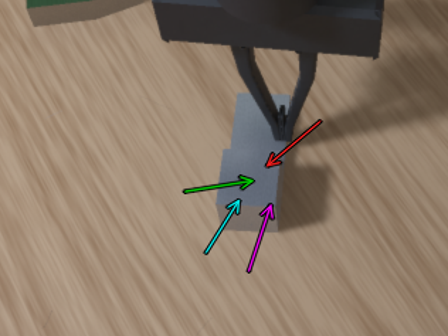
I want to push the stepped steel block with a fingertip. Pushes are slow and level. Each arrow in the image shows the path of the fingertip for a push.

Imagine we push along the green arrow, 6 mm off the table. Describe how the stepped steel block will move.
It slides along with almost no turn.
